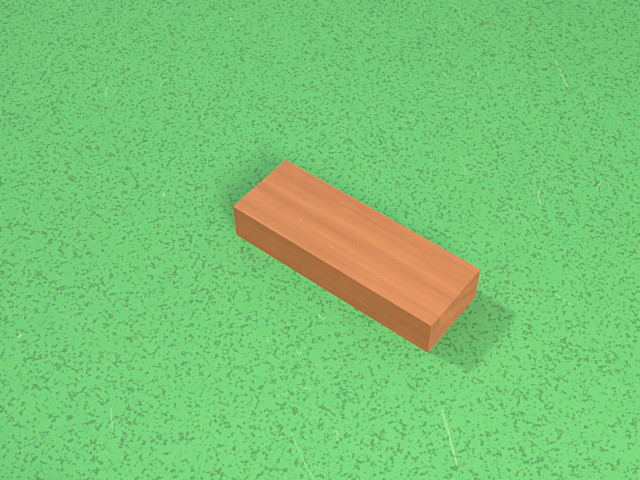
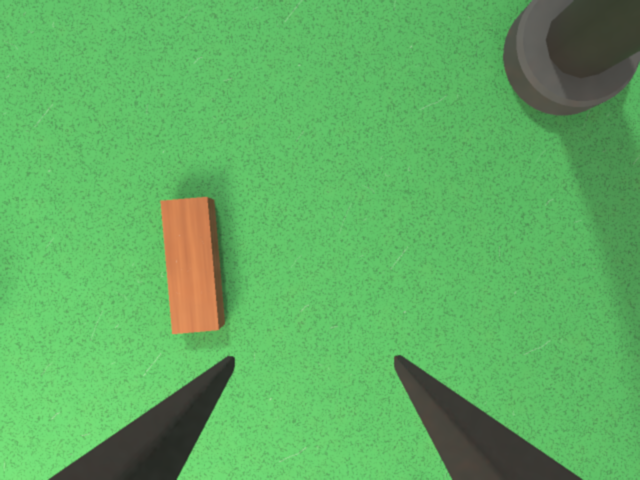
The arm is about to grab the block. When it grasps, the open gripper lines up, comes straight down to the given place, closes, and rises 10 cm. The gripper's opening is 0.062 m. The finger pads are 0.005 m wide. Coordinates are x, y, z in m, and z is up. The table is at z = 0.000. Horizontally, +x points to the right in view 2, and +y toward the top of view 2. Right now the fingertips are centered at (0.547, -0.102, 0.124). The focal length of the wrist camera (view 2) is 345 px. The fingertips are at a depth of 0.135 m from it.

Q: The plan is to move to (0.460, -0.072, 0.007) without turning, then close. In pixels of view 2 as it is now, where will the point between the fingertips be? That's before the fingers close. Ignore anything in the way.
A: (193, 263)

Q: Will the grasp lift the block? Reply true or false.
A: true

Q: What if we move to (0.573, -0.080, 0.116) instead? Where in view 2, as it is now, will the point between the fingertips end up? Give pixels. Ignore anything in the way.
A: (376, 301)

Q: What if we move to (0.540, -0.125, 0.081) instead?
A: (300, 377)

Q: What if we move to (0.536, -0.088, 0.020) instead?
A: (298, 288)

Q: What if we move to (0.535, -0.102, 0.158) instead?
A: (271, 404)

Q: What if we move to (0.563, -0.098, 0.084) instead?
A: (345, 326)

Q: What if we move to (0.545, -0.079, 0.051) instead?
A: (310, 281)

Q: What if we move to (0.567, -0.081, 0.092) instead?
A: (355, 295)
